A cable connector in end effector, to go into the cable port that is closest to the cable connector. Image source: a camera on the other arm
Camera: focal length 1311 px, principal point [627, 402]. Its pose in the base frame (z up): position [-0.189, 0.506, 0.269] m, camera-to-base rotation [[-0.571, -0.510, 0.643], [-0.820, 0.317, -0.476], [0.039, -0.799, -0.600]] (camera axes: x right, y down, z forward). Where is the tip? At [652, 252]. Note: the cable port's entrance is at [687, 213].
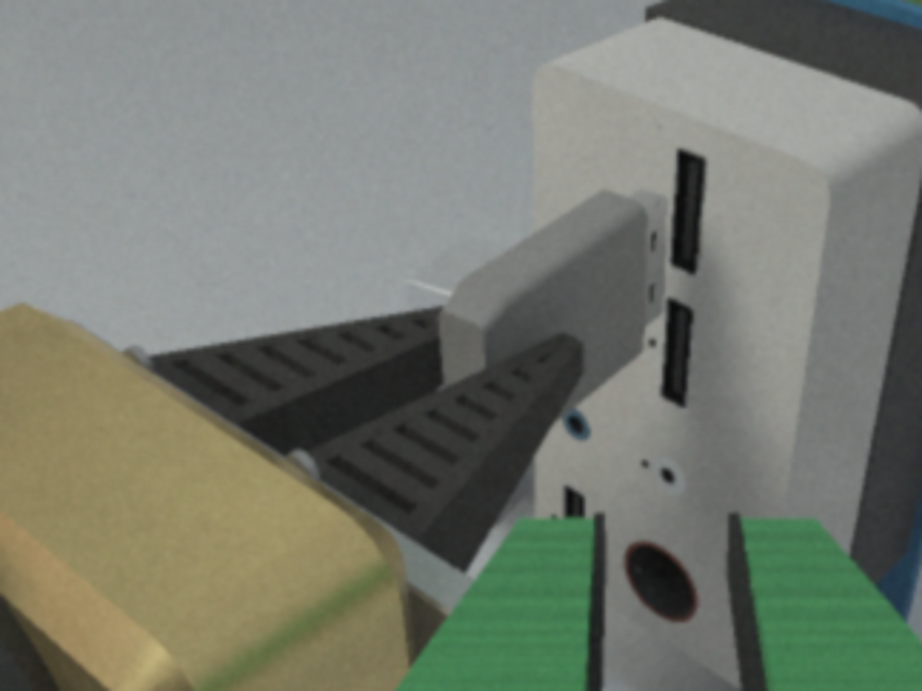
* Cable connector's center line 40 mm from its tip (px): [511, 354]
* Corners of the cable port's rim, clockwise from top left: [677, 147], [706, 158], [696, 277], [669, 264]
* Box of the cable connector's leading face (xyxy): [636, 187, 668, 314]
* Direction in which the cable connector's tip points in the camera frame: [0.57, -0.48, 0.67]
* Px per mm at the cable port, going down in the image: 5.5
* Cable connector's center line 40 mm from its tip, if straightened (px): [494, 344]
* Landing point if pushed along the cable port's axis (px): [685, 233]
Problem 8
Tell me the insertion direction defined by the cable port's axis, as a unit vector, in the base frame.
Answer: [0.26, -0.97, 0.00]
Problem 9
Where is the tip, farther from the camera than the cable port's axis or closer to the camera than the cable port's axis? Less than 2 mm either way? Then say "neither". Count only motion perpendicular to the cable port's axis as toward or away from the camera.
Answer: Farther
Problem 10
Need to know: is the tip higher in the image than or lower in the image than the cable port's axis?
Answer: Lower
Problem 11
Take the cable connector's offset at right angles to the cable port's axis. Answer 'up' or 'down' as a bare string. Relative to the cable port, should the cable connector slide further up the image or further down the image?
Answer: up
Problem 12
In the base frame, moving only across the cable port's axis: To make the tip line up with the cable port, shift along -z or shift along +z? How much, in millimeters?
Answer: +z, 4 mm
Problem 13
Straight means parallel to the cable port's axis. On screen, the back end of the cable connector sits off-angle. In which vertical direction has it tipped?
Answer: Down
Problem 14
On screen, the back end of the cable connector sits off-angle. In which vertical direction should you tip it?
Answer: Up
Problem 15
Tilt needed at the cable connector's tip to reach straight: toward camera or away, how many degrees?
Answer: Toward, 3.6°
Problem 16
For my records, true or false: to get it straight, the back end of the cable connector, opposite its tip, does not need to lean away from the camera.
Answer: False
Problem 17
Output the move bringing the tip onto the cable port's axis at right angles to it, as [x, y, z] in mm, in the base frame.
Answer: [-0.2, -0.1, 4.1]
